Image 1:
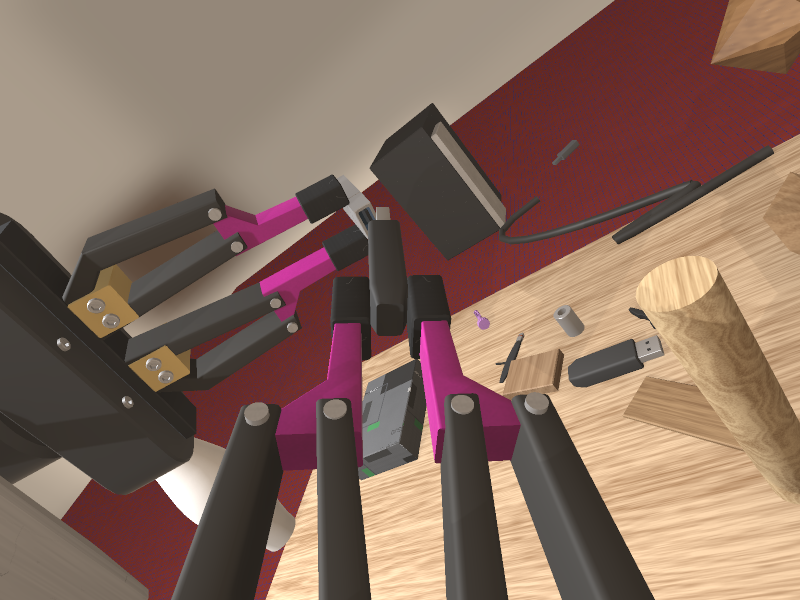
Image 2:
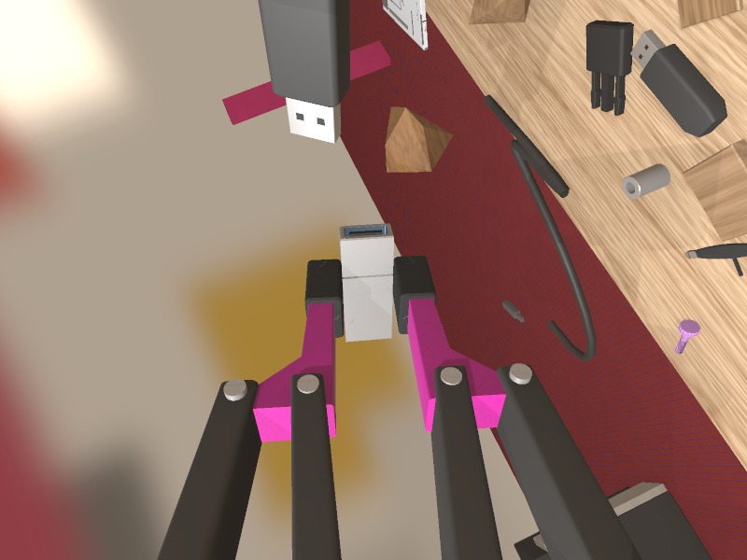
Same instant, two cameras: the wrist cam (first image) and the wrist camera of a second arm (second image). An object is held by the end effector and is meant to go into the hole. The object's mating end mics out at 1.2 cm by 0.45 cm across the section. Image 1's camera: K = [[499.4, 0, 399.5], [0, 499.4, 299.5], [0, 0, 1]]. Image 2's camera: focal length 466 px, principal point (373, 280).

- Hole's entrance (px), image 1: (370, 222)
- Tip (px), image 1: (382, 222)
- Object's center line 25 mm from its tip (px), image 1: (385, 263)
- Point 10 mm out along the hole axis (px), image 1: (378, 231)
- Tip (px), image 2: (315, 133)
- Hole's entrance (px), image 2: (365, 231)
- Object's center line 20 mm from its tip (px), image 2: (309, 56)
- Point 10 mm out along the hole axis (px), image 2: (365, 199)
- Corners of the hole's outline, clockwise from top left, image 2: (343, 228), (386, 225), (388, 234), (344, 237)
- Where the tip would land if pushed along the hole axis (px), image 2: (323, 232)
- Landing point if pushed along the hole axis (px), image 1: (358, 196)

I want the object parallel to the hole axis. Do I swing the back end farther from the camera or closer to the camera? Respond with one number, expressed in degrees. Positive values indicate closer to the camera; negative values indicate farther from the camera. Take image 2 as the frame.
-19

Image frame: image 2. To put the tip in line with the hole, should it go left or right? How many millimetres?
12 mm right

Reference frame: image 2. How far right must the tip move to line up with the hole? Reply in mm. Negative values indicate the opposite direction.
12

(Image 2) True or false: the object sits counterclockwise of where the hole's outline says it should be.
False.

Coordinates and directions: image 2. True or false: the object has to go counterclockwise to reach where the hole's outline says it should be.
True.

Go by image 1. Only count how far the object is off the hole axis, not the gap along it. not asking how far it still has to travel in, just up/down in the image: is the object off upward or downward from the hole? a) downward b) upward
b

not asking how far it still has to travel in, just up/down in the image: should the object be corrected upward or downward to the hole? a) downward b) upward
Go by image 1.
a
